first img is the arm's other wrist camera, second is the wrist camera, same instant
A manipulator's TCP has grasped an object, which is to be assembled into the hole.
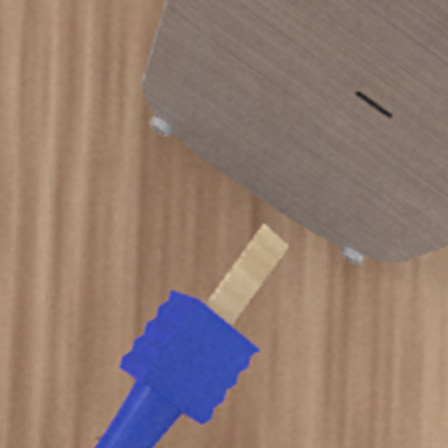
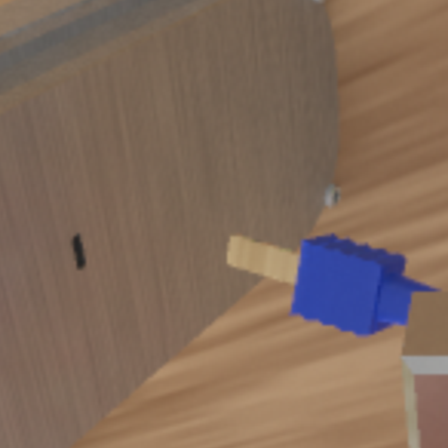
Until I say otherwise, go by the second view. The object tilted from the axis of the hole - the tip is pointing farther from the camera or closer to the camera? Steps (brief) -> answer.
Tip at (230, 248)
20 mm back along its center line: (363, 289)
If it were straight, that would be at (363, 281)
The difference has a component of 2.1 px farther from the camera
At about 3.25 px/mm, that's 2.1 / 3.25 = 0.6 mm
Its back end leans asin(0.6 / 20) = 2° that way, so its tip points closer to the camera
So: closer

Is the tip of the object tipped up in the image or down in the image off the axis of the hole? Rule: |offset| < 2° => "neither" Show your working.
Tip at (230, 248)
20 mm back along its center line: (363, 289)
If it were straight, that would be at (363, 281)
The difference has a component of 7.7 px down in the image
At about 7.71 px/mm, that's 7.7 / 7.71 = 1.0 mm
Its back end leans asin(1.0 / 20) = 3° that way, so its tip points up in the image
So: up

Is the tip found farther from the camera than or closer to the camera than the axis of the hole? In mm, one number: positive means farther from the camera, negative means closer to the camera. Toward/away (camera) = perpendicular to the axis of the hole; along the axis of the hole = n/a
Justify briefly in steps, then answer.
The second view: tip at (230, 248), hole at (79, 251)
The first view: tip at (276, 235), hole at (373, 104)
Let g be the gap along the axis, d the offset away from the second view's camera, and s the offset downward in the second view
s ≈ -5.2 mm
In the second view it looks 18.1 mm out along the axis: 0.8 g + 0.61 d + 0.01 s = 18.1
In the first view it looks -1.5 mm across the axis (right is positive): -0.66 d - 0.76 s = -1.5
Solving: g = 16.4 mm, d = 8.3 mm
So: +8.3

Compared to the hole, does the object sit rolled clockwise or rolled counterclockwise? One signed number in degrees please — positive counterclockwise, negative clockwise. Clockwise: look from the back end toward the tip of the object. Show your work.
Across its tip, its midline runs from (227, 264) to (232, 233)
Matched to the hole, that would run from (231, 262) to (229, 235)
So it's rolled about 21° clockwise
So: -21
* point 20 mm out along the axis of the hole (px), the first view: (279, 254)
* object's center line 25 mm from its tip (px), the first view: (152, 406)
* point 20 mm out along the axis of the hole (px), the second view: (211, 285)
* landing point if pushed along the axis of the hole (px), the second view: (126, 223)
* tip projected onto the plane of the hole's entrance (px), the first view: (348, 121)
